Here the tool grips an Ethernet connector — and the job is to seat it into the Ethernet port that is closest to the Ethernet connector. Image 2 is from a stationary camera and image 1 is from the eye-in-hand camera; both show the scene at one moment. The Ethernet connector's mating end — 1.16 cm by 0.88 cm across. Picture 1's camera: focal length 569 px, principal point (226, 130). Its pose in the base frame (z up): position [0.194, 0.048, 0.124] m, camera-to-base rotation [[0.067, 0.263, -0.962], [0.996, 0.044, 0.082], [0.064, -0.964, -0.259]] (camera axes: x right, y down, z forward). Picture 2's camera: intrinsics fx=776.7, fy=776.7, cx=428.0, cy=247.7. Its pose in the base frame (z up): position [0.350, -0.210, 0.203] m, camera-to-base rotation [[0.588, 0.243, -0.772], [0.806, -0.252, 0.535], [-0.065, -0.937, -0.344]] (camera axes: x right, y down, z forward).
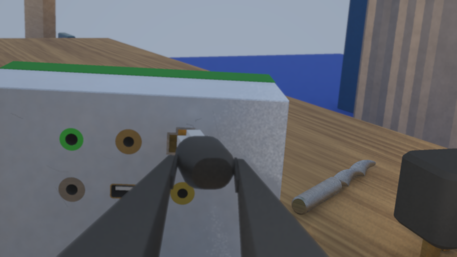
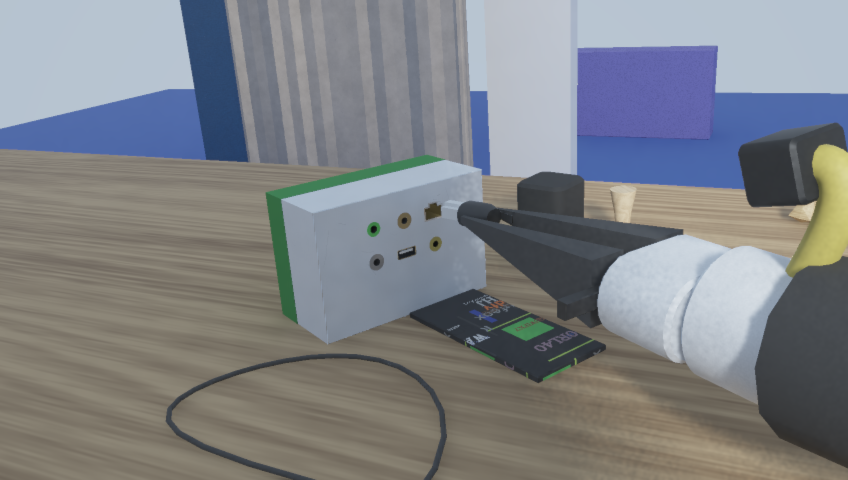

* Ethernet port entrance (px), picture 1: (184, 144)
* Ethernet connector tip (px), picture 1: (192, 144)
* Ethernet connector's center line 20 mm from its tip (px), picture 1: (202, 159)
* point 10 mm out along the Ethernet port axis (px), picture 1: (184, 151)
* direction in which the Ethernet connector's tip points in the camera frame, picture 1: [-0.22, -0.23, 0.95]
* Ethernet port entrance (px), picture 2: (433, 212)
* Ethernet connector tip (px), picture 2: (447, 209)
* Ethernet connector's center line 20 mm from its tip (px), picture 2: (472, 214)
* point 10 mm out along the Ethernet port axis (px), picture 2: (443, 215)
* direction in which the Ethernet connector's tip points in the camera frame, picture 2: [-0.70, -0.16, 0.69]
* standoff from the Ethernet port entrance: 11.0 mm
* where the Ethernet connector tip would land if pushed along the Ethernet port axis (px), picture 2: (436, 206)
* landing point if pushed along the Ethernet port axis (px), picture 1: (192, 136)
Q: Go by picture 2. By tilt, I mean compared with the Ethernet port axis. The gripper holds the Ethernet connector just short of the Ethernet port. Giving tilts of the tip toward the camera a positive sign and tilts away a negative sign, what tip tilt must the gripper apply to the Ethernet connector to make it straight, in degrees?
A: -7°
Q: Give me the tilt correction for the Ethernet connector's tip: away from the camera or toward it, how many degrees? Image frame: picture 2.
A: Away from the camera, 7°
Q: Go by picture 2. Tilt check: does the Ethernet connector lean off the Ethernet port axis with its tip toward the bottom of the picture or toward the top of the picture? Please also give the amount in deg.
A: 6 degrees down
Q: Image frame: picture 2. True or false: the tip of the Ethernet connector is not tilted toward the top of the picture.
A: True
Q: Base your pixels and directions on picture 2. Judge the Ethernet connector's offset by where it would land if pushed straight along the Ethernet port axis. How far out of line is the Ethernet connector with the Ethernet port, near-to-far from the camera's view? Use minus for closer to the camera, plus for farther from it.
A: +0.8 mm
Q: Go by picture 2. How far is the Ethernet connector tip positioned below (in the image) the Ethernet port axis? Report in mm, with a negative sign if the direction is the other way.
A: -4.2
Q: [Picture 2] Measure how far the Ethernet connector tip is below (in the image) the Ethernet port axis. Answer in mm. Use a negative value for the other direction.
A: -4.2
